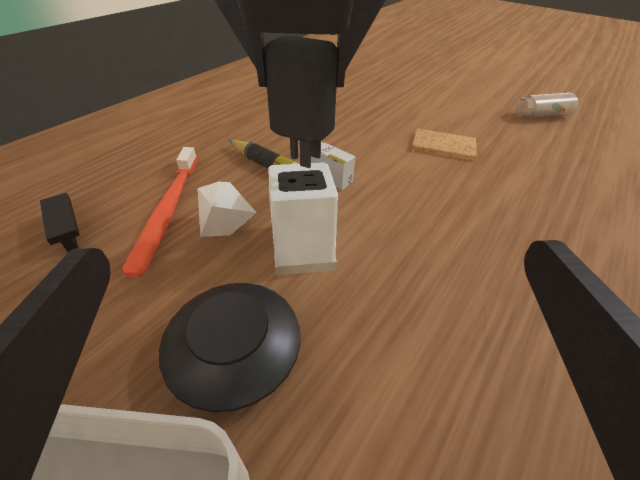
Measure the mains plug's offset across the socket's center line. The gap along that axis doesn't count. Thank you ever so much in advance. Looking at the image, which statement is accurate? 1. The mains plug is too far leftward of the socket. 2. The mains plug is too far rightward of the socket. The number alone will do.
2
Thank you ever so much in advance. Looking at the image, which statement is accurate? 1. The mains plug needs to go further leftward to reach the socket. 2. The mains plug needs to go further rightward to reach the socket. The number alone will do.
1
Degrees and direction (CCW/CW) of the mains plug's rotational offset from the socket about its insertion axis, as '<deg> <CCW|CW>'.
34 CW
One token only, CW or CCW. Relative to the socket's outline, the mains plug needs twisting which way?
CCW
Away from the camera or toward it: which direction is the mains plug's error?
Away from the camera.
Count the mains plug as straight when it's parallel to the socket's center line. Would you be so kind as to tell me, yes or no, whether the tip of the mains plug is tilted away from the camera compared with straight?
Yes
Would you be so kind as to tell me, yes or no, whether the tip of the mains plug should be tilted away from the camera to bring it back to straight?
No
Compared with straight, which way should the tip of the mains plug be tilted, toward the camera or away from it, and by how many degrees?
Toward the camera, 5°
